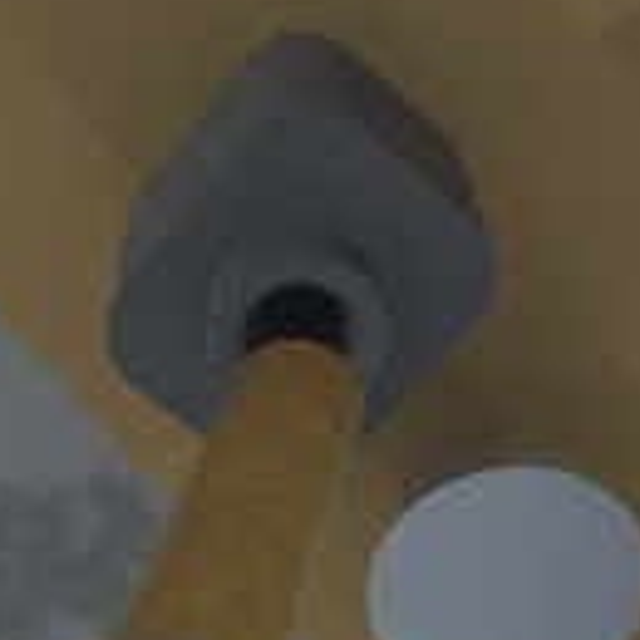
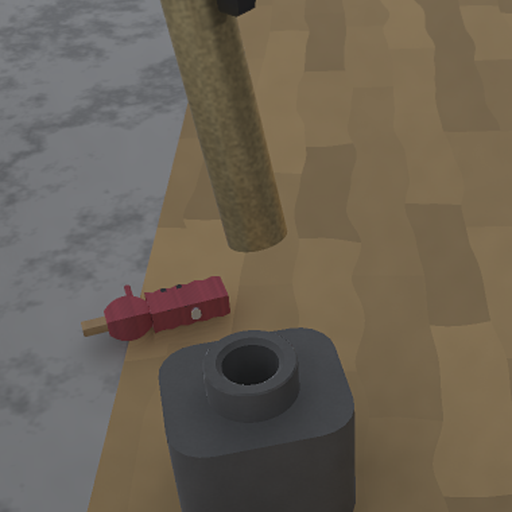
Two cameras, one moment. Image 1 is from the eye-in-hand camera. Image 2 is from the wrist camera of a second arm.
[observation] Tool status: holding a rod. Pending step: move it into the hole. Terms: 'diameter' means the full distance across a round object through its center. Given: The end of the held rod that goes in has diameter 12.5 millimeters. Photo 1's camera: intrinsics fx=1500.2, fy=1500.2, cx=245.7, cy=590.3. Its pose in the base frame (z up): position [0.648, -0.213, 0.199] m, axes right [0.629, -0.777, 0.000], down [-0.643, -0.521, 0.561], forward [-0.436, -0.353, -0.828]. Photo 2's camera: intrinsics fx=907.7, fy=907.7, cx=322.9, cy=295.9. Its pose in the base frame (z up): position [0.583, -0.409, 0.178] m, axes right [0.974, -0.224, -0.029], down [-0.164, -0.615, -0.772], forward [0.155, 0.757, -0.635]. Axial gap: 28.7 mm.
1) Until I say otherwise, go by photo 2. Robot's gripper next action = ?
Swing the rod's rear end 8 deg to the right and 9 deg nearer to the camera, pivoting on its leading end. Move the rod 4.2 mm to the left and 5.8 mm nearer to the camera. Then push it straight in.
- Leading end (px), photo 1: [298, 399]
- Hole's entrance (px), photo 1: [300, 340]
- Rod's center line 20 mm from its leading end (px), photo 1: [256, 503]
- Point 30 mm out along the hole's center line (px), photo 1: [309, 470]
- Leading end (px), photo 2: [257, 236]
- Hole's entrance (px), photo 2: [249, 360]
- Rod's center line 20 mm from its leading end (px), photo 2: [234, 146]
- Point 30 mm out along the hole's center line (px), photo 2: [237, 250]
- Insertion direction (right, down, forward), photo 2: [0.03, 0.77, 0.64]
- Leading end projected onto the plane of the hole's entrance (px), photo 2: [267, 341]
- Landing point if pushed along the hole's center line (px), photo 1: [291, 281]

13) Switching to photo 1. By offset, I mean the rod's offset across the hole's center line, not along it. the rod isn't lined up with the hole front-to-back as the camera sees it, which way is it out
forward, toward the camera

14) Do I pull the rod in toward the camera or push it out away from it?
Push it out away from the camera, 7.1 mm.

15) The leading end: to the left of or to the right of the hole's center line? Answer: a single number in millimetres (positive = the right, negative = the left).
-0.6
